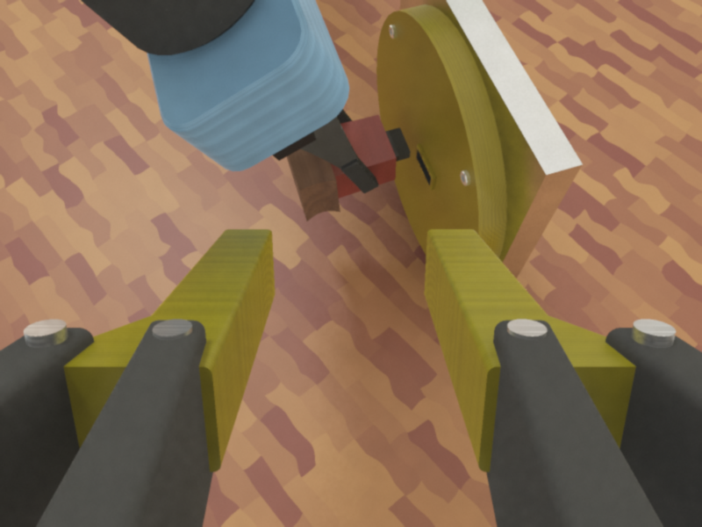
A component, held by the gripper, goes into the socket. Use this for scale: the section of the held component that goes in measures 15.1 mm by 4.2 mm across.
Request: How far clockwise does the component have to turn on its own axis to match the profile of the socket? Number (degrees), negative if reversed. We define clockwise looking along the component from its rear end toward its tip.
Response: -2

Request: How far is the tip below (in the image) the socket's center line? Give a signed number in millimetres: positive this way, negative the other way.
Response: -13.4

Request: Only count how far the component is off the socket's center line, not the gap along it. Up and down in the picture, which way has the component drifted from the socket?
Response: Up

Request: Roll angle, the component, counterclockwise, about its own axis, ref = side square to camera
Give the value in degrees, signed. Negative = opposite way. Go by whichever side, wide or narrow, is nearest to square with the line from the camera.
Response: 34

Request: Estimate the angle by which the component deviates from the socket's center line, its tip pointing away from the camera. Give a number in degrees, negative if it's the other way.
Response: -3

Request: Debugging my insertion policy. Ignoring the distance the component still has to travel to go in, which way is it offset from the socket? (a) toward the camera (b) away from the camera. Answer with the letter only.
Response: b
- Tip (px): (405, 142)
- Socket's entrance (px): (423, 167)
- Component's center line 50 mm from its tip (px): (303, 171)
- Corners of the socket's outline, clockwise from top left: (417, 148), (431, 178), (429, 185), (416, 157)
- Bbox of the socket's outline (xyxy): [416, 148, 431, 185]
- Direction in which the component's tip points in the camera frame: [0.95, -0.29, 0.08]
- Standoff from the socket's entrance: 3.3 mm
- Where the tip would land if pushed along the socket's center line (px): (411, 140)
